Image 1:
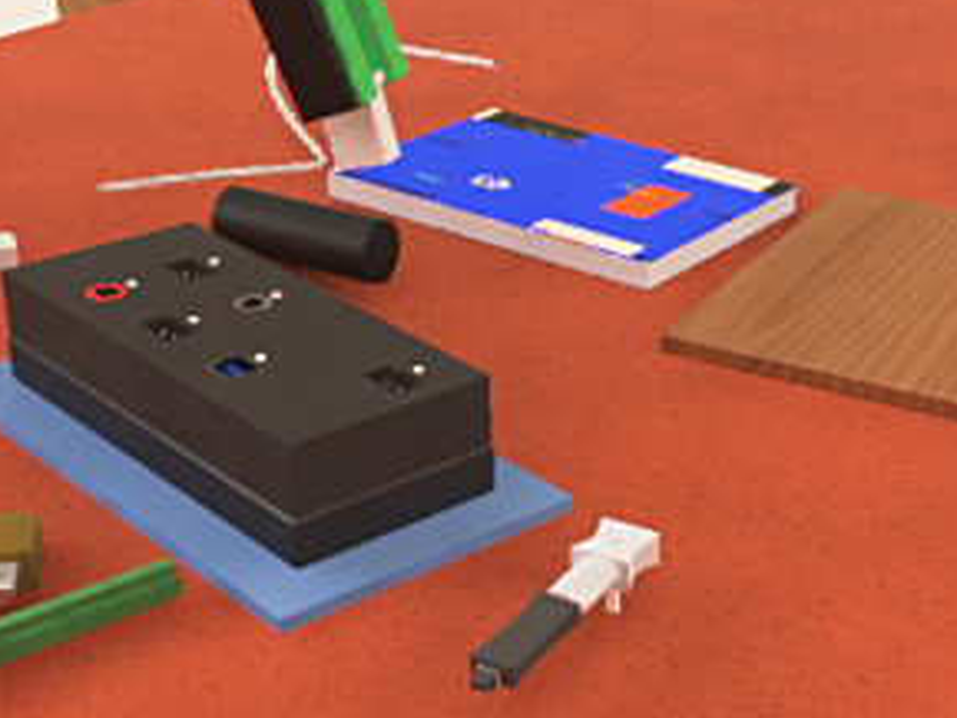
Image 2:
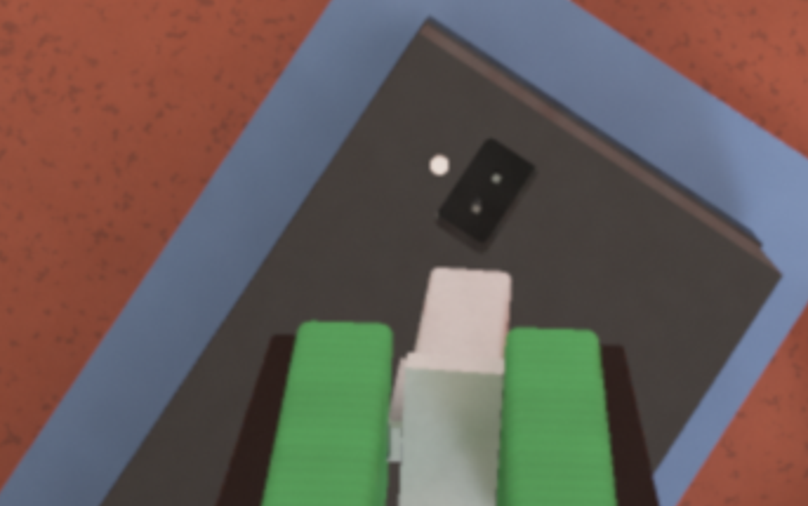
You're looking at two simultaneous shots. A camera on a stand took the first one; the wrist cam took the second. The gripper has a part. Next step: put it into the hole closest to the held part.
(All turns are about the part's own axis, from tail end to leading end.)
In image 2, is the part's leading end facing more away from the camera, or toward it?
away
